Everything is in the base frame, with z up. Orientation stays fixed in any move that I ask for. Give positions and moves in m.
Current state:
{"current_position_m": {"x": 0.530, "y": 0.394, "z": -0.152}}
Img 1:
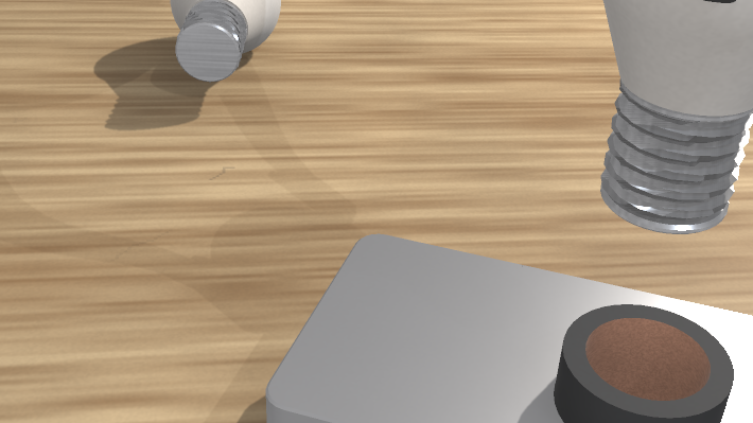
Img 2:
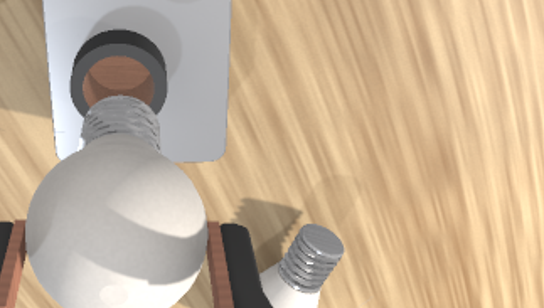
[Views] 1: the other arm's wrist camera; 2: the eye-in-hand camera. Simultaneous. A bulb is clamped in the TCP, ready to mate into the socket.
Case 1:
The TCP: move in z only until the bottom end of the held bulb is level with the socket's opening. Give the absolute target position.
{"x": 0.530, "y": 0.394, "z": -0.177}
